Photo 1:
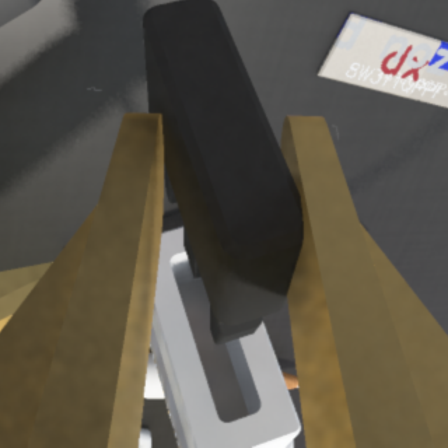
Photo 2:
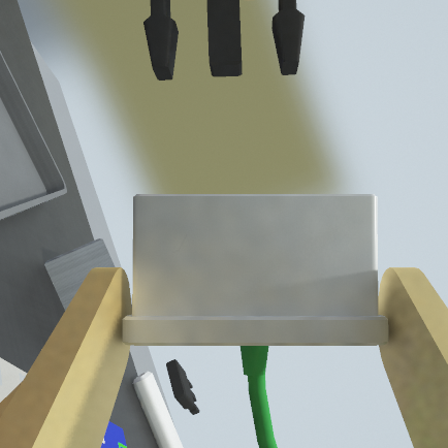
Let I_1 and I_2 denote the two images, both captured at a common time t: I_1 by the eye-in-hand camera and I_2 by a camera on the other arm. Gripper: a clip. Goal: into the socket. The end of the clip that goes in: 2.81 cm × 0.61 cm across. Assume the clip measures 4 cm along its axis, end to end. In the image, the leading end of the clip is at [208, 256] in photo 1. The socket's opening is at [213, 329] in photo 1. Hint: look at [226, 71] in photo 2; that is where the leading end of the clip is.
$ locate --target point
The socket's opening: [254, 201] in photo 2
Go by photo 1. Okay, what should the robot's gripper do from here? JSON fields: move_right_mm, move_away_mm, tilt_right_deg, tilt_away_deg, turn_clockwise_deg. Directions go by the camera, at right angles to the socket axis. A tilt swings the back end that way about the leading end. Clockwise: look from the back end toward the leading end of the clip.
{"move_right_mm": 2.5, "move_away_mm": -4.3, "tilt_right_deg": 1, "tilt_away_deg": -2, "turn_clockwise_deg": -1}
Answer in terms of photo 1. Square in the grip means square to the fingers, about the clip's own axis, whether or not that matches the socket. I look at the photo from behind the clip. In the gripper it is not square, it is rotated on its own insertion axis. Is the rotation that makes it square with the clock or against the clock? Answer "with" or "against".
with
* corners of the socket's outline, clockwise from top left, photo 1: [167, 257], [206, 245], [264, 410], [220, 425]
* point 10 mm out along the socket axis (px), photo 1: [216, 313]
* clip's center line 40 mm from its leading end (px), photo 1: [220, 108]
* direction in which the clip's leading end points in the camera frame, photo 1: [-0.03, 0.56, 0.83]
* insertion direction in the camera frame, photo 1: [-0.04, 0.53, 0.85]
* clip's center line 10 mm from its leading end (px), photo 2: [224, 15]
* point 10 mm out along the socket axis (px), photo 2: [254, 145]
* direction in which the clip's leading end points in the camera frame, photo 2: [0.04, 1.00, -0.05]
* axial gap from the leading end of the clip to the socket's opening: 23.2 mm
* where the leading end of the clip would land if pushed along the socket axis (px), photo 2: [226, 201]
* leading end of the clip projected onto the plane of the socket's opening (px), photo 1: [202, 302]
